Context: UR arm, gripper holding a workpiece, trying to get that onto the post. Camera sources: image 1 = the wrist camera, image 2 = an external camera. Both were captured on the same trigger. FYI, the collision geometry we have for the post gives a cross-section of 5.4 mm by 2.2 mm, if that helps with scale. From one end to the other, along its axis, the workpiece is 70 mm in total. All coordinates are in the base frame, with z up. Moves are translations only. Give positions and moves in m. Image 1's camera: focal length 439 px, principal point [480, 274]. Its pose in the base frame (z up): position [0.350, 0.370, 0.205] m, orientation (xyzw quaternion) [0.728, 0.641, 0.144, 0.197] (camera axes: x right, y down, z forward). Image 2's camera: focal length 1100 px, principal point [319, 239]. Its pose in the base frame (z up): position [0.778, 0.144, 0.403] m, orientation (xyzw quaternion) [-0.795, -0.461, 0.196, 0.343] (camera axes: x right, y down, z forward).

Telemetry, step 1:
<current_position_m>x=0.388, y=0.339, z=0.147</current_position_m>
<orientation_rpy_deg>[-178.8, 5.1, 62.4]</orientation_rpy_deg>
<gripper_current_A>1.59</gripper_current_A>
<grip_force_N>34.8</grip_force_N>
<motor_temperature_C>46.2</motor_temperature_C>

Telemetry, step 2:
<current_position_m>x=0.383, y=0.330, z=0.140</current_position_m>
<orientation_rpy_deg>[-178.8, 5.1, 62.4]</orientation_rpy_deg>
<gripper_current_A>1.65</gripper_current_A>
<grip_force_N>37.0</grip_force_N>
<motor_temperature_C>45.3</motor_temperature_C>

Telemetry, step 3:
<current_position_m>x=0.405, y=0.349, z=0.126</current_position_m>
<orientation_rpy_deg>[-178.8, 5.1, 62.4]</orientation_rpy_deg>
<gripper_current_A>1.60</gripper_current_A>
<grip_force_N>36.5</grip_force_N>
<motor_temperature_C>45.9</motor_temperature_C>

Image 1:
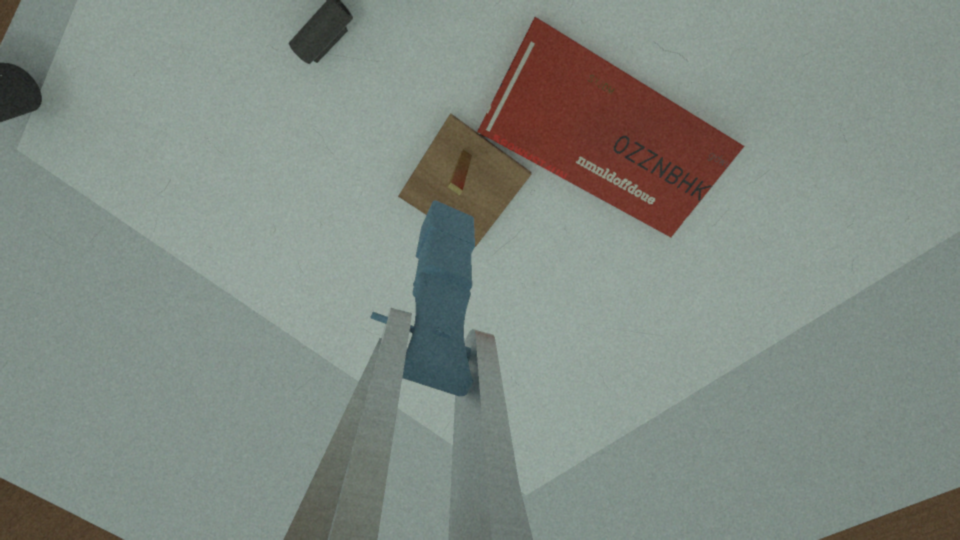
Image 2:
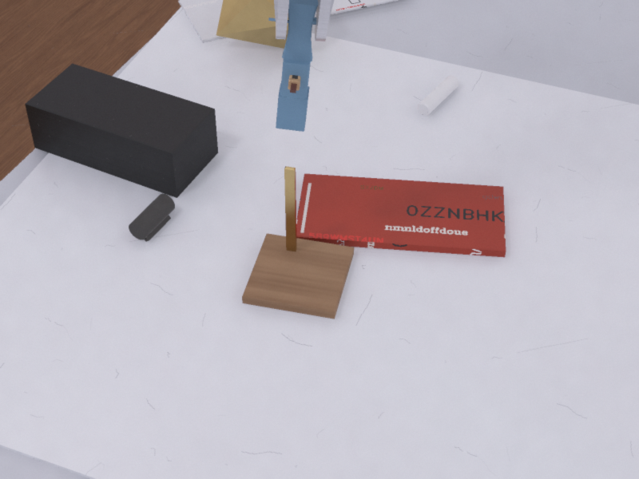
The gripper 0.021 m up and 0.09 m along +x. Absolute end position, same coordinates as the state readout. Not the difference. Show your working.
Now at x=0.405, y=0.349, z=0.126
Move by x=0.090, y=0.000, z=0.021
x: 0.405 + 0.090 = 0.495
y: 0.349 + 0.000 = 0.349
z: 0.126 + 0.021 = 0.147
=> x=0.495, y=0.349, z=0.147

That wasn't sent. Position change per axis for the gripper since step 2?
x=0.022, y=0.019, z=-0.014

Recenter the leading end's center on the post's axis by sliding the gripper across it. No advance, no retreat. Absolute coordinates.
x=0.403, y=0.349, z=0.126
